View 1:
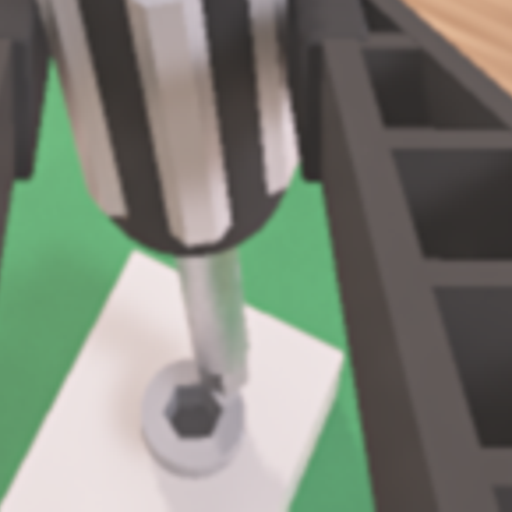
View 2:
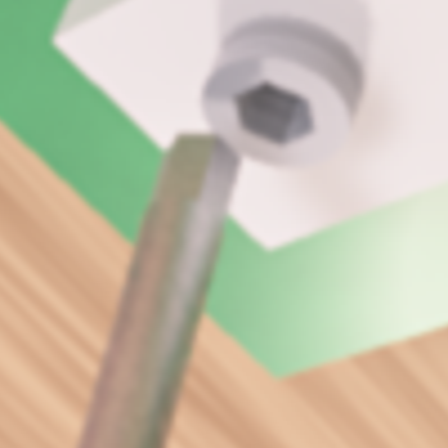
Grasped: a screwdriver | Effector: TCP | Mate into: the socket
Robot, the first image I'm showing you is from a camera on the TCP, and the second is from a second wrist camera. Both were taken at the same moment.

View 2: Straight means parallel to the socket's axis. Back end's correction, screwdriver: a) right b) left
b

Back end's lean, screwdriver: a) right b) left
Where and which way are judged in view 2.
a

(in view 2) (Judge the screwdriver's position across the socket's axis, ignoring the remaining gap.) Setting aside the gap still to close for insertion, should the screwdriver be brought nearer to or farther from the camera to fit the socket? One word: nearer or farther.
nearer

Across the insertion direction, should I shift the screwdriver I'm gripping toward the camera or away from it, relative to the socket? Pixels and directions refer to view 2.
I should shift it toward the camera.

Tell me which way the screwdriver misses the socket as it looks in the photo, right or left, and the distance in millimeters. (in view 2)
Left, 6 millimeters

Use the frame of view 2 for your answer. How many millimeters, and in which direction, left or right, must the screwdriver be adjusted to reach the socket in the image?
6 mm, right

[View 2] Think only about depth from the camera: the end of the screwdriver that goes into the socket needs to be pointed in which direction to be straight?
Away from the camera

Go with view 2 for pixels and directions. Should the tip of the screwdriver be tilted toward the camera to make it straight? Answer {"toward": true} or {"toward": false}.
{"toward": false}
